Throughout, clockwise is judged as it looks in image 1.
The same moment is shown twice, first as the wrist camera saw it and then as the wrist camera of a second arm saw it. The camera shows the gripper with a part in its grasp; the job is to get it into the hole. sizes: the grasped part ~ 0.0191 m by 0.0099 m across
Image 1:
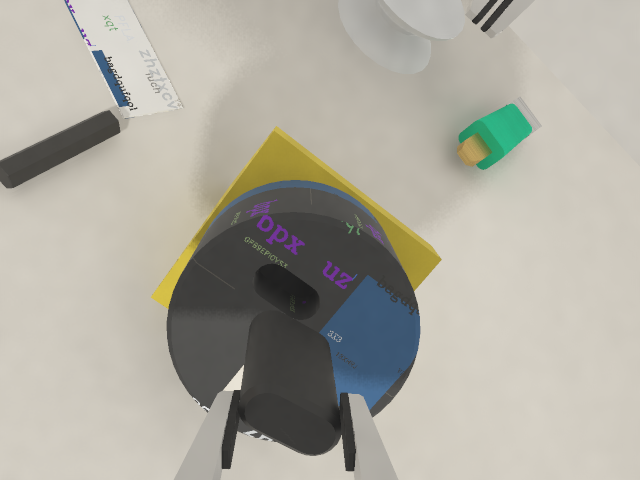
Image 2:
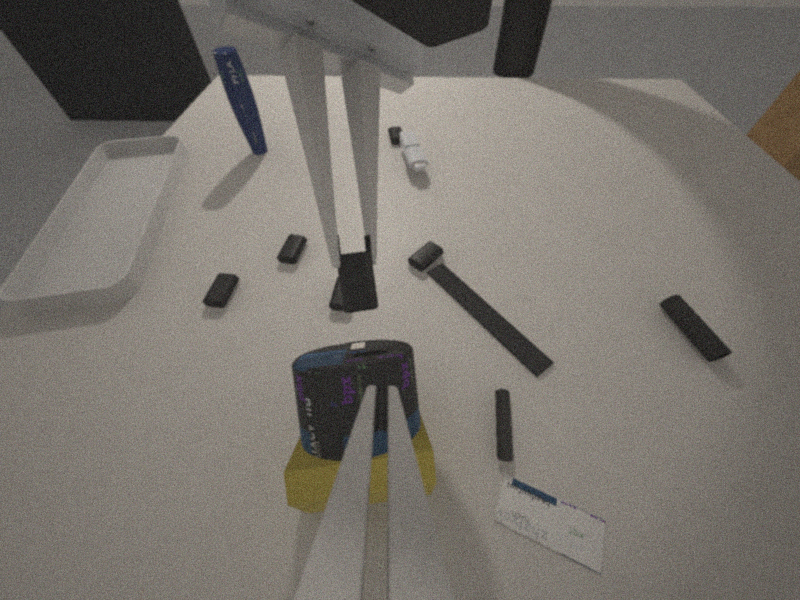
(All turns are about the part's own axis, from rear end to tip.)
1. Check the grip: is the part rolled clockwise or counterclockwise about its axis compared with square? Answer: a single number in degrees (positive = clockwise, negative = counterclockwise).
30.3

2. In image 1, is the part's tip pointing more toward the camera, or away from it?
away

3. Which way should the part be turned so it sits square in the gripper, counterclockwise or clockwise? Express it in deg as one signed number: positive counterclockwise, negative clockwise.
30.3
